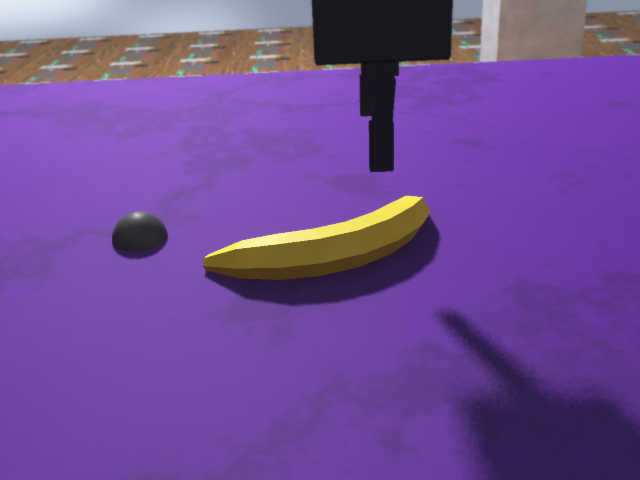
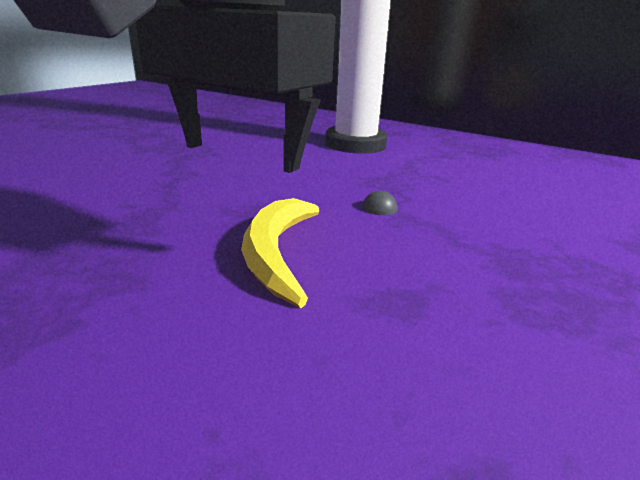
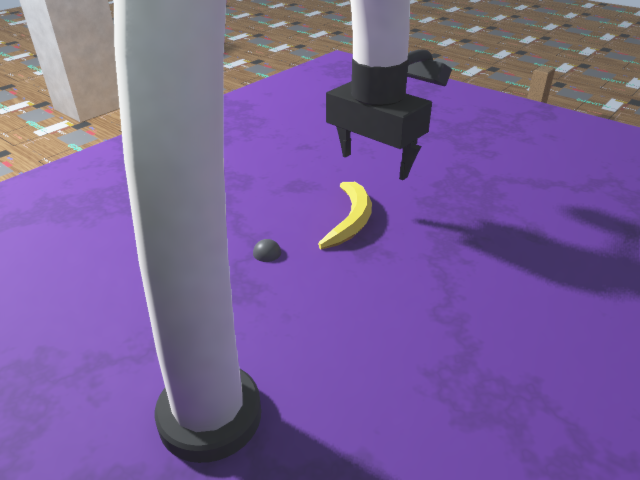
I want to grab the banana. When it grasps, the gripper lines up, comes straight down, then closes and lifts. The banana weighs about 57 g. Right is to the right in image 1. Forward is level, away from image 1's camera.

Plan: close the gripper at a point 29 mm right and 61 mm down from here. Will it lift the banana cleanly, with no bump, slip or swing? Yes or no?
No
